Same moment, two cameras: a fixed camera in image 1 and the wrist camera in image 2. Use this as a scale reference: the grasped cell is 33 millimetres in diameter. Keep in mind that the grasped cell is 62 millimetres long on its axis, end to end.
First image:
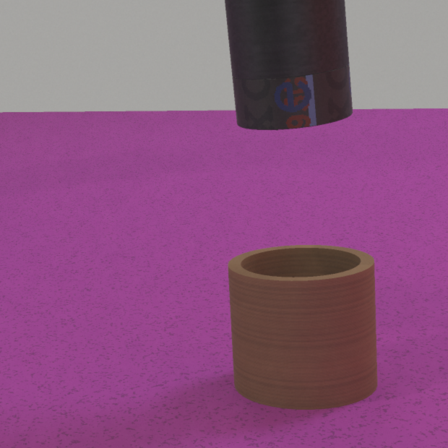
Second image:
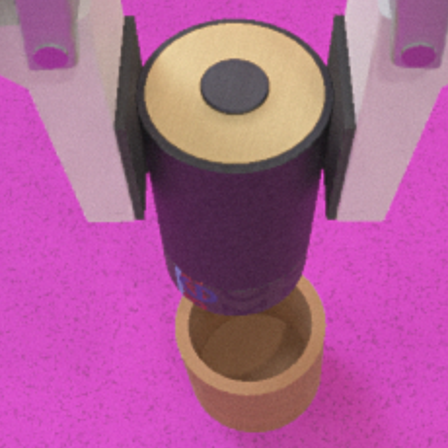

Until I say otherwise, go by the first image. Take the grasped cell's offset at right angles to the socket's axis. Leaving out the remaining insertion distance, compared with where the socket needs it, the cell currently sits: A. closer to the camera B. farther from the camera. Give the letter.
B
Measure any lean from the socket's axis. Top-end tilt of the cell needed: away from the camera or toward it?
The top end needs tilting 3.5° away from the camera.
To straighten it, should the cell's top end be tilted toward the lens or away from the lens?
Away from the lens, 3.5 degrees.
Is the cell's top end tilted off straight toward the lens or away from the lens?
Toward the lens, 3.5 degrees.
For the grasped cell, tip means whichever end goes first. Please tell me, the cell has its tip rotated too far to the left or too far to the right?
Too far to the right.
